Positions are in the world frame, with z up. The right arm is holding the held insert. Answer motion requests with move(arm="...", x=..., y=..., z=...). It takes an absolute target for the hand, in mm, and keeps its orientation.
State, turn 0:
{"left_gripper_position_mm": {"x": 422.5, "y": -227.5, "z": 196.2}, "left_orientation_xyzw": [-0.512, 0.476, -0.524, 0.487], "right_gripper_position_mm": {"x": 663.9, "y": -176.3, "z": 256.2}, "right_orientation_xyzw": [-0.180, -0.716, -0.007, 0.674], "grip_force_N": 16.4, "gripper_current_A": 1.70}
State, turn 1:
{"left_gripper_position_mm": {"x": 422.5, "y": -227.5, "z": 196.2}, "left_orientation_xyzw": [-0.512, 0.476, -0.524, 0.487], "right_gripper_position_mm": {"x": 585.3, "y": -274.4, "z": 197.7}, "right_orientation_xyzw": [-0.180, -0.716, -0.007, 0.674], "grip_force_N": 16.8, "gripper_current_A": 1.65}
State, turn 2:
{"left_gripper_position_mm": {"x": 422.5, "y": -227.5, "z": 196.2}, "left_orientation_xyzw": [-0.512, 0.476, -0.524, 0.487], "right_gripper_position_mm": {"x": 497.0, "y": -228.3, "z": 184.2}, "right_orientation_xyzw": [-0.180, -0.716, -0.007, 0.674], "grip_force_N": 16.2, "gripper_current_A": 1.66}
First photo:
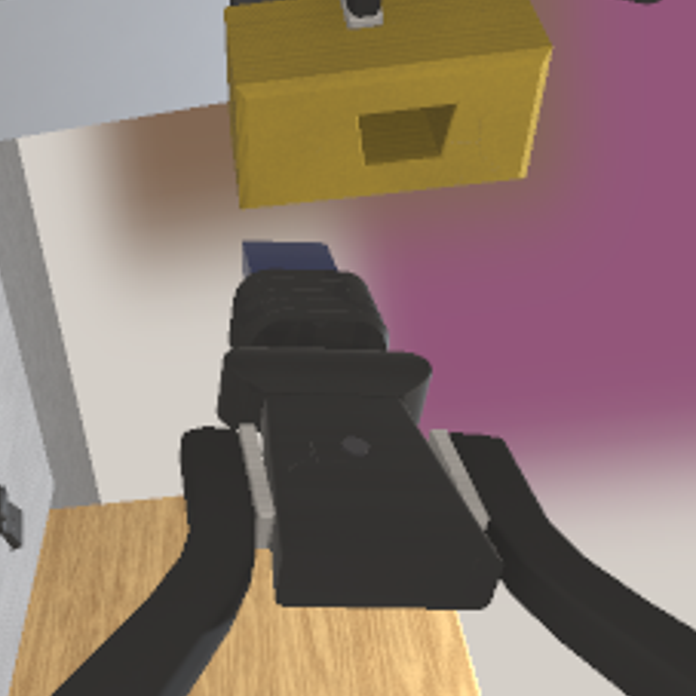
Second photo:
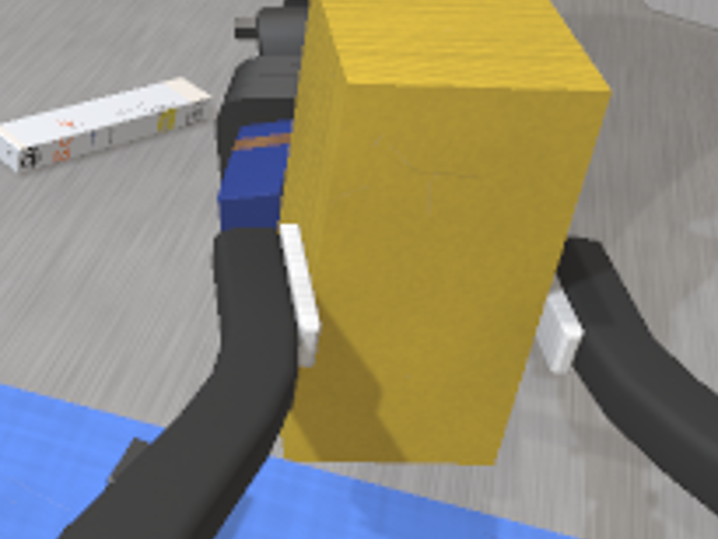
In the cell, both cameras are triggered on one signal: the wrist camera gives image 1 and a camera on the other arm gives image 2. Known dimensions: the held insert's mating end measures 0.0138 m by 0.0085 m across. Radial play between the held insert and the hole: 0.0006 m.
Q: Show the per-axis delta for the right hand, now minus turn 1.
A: {"x": -88.3, "y": 46.1, "z": -13.5}

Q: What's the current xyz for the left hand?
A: {"x": 422.5, "y": -227.5, "z": 196.2}
